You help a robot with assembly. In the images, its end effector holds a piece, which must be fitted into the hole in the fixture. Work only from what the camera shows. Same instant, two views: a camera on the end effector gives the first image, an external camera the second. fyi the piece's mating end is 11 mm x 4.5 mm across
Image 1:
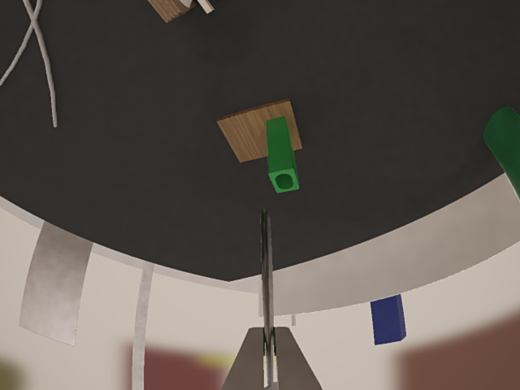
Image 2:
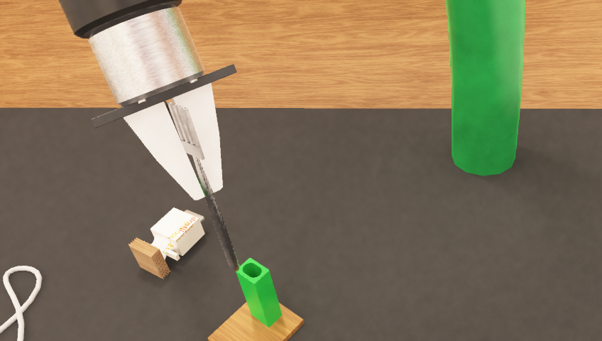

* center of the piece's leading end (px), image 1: x=265, y=211
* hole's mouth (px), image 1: x=284, y=181
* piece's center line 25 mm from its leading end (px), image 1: x=266, y=245
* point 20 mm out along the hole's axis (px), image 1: x=286, y=206
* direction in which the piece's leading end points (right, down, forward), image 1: [-0.02, -0.80, 0.60]
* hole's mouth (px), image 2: x=252, y=270
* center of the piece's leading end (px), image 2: x=235, y=269
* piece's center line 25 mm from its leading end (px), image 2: x=227, y=246
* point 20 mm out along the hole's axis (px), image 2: x=246, y=253
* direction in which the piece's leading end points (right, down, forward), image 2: [0.17, 0.79, 0.58]
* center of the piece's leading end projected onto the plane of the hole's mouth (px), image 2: x=240, y=284
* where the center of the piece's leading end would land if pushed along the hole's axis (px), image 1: x=264, y=188

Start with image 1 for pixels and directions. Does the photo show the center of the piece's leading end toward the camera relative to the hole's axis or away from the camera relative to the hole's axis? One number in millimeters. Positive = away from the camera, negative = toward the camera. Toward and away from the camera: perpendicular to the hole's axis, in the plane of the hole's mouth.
6.9

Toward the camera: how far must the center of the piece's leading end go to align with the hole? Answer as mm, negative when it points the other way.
6.9

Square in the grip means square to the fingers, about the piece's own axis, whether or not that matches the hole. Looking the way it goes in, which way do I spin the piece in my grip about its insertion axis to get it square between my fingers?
Clockwise

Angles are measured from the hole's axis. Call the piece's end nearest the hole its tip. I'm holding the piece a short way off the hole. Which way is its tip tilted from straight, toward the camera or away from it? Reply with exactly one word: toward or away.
away

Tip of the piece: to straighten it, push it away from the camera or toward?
Toward

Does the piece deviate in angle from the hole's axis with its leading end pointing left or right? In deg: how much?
1° left

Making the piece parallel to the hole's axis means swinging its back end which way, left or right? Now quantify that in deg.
1° left
